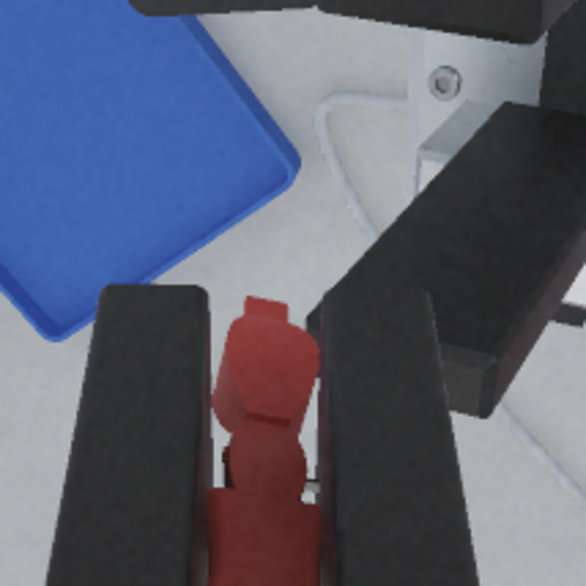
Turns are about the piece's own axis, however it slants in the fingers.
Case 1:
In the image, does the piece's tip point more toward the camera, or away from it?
away
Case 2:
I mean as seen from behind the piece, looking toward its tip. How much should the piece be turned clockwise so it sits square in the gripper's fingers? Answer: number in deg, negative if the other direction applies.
-12
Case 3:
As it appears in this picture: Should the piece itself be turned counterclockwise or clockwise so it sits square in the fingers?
counterclockwise
